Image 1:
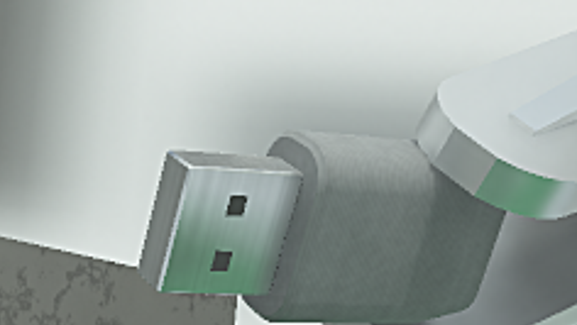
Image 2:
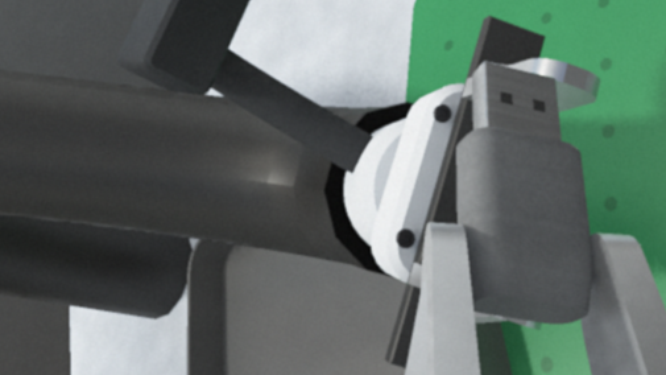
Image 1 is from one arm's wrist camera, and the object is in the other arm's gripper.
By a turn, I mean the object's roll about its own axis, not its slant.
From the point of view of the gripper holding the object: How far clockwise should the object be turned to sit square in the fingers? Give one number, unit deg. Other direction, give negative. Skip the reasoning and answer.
-17
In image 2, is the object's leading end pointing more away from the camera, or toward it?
away
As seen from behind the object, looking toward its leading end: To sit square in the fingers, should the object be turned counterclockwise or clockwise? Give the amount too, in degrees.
17 degrees counterclockwise
